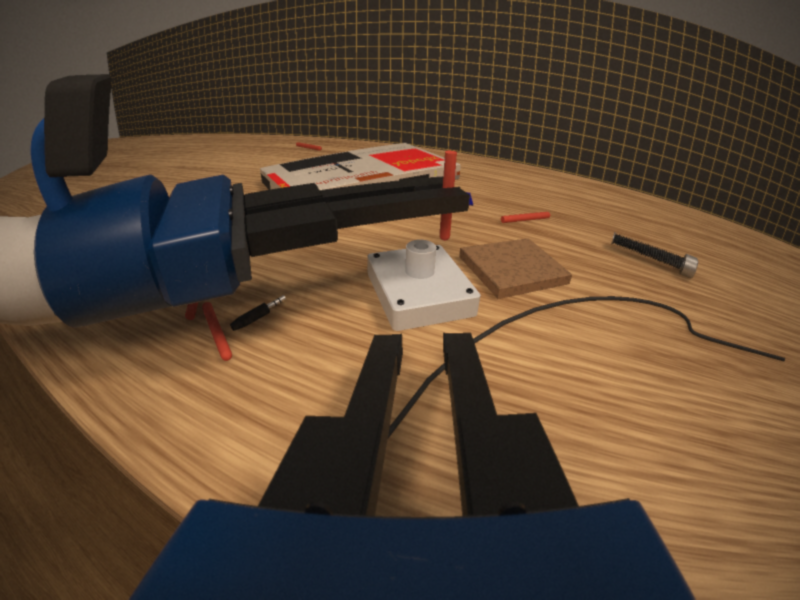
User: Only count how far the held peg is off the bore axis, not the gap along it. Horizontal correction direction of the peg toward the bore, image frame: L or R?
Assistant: L

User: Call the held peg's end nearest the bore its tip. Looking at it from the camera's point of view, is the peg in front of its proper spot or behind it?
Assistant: behind
